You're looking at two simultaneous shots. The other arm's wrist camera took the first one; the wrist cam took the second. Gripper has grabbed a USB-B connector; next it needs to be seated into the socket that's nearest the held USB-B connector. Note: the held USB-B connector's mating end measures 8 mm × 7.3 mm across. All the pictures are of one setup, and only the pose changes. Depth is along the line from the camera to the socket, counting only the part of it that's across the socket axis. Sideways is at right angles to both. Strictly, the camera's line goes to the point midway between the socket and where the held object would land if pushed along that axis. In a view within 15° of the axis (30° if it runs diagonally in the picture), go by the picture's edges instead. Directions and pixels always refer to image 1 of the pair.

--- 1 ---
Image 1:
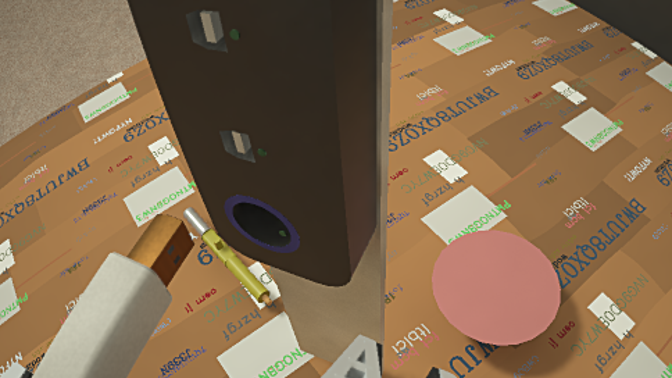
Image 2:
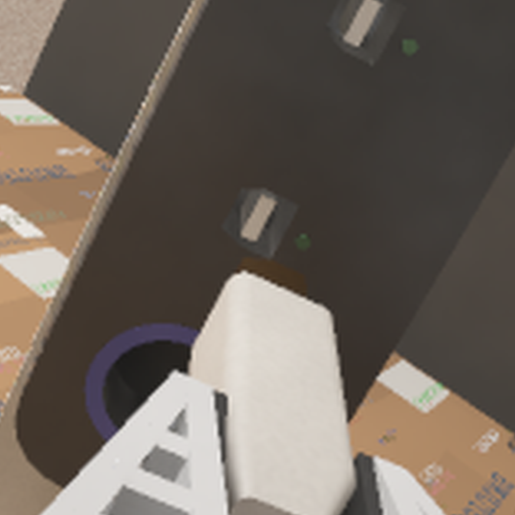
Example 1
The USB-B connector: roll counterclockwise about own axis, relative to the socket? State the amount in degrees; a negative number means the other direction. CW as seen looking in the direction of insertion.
0
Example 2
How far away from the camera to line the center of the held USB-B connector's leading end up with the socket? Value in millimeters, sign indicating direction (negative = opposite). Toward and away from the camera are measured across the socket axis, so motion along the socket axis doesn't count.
0
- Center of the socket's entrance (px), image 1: (236, 145)
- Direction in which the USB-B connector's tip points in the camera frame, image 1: [0.36, -0.80, 0.49]

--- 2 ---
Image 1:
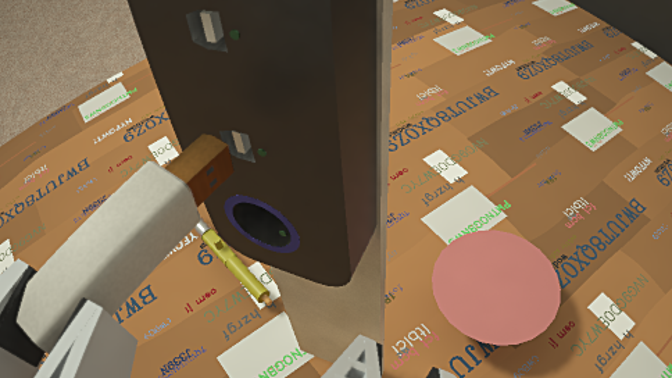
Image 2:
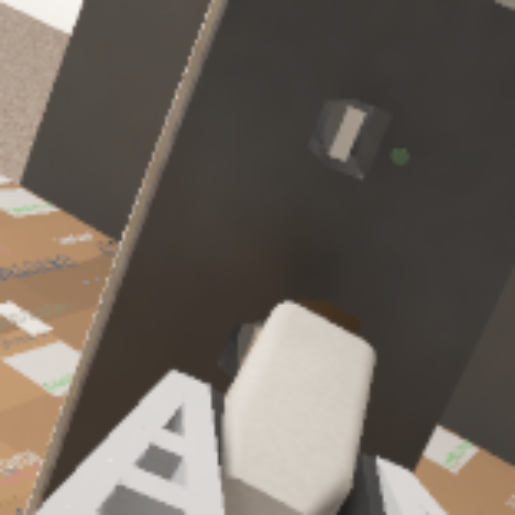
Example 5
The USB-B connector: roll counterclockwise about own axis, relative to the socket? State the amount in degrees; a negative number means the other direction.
-6
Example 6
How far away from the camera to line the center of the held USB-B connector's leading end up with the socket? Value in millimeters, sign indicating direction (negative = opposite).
9
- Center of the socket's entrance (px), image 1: (236, 145)
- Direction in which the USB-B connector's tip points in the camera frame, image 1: [0.53, -0.71, 0.45]

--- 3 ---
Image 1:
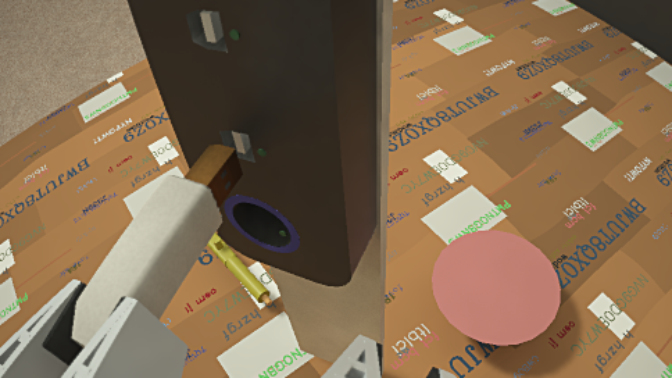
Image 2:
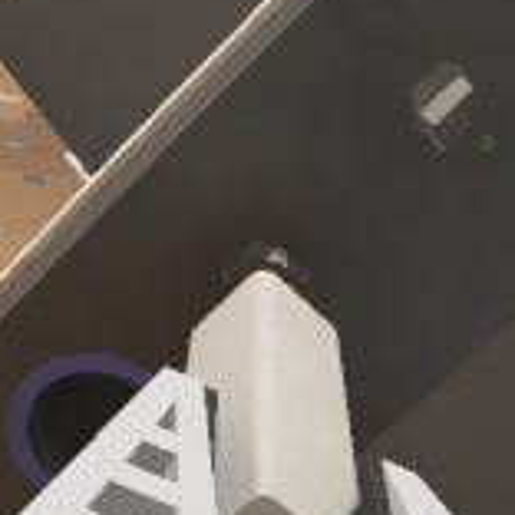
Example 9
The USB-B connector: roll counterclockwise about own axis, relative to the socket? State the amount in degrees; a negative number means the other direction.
0
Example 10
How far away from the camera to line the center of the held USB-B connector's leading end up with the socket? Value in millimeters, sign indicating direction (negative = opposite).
0
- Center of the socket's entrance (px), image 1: (236, 145)
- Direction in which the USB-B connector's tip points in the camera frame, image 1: [0.36, -0.80, 0.49]

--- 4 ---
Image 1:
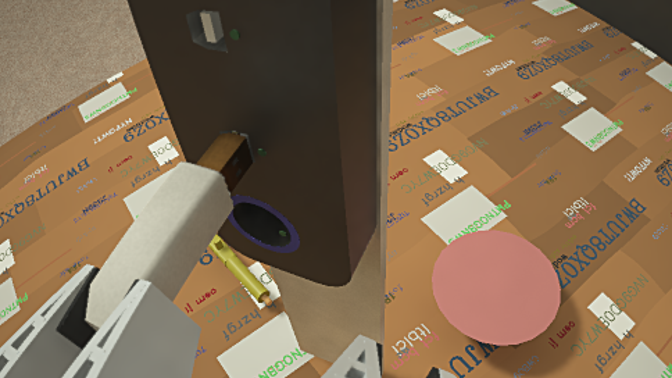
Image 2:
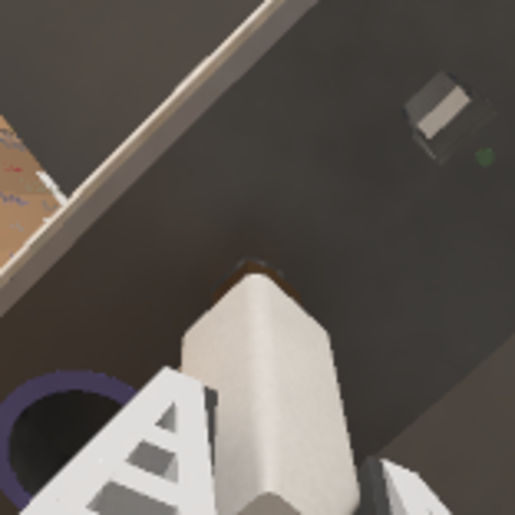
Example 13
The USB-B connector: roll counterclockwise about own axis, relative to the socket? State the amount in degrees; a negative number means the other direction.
0
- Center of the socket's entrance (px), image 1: (236, 145)
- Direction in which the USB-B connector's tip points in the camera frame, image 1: [0.35, -0.80, 0.49]
